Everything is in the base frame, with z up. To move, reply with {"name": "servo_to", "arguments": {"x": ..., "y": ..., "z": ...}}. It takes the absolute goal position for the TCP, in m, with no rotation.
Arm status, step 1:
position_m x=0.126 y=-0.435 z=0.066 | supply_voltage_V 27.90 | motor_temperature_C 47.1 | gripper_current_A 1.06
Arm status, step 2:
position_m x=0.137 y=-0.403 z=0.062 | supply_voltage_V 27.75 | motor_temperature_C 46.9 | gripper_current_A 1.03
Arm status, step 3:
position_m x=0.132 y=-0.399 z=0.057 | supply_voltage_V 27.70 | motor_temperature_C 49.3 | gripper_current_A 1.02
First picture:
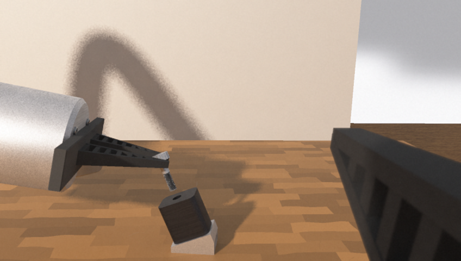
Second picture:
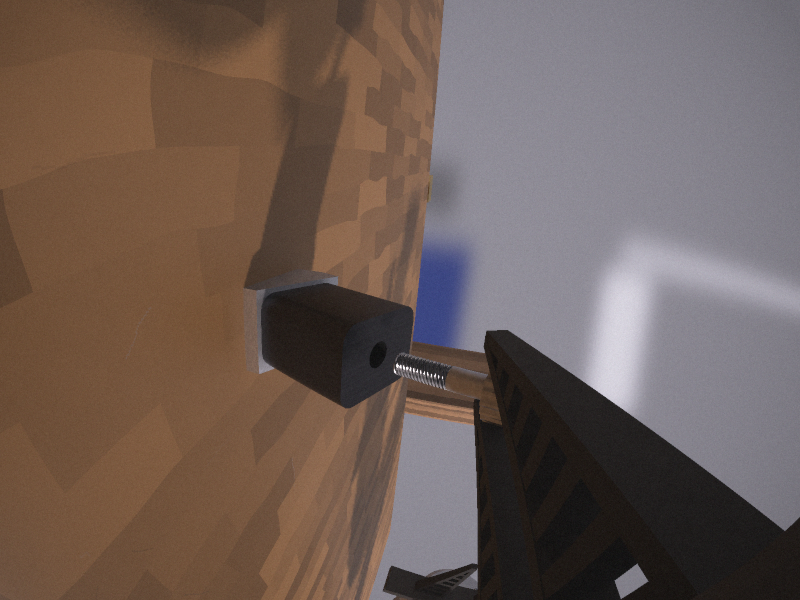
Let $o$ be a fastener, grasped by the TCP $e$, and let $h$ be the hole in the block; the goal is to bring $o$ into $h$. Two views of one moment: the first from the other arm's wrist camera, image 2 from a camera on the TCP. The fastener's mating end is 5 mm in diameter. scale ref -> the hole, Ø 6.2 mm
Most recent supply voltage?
27.70 V
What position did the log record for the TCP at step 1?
x=0.126 y=-0.435 z=0.066
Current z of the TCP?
0.057
